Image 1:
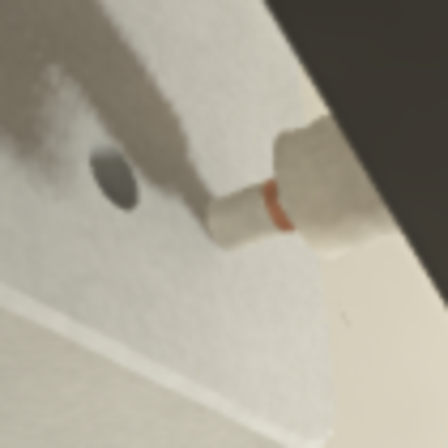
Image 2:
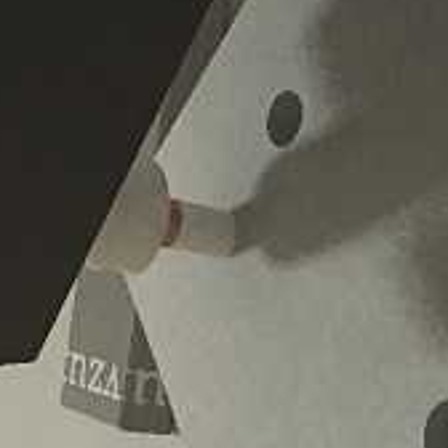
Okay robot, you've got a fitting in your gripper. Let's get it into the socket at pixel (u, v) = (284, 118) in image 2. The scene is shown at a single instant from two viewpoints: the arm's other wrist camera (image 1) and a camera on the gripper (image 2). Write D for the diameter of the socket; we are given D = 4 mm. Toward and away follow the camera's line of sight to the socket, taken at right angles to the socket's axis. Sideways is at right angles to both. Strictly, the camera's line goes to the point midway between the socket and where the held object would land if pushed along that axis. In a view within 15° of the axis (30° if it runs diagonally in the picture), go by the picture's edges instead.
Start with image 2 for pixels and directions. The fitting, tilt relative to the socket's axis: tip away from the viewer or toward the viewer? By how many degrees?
toward, 2 deg
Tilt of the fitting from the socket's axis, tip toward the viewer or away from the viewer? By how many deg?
toward, 2 deg
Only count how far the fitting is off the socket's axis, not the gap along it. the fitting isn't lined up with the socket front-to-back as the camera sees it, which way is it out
back, away from the camera
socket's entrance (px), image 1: [114, 176]
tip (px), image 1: [222, 226]
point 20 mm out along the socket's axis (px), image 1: [415, 45]
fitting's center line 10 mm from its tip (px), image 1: [353, 180]
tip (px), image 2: [224, 234]
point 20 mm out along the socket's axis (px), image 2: [10, 54]
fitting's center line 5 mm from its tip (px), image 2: [162, 221]
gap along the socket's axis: 0.2 mm
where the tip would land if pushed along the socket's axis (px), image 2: [226, 234]
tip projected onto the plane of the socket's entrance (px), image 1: [219, 227]
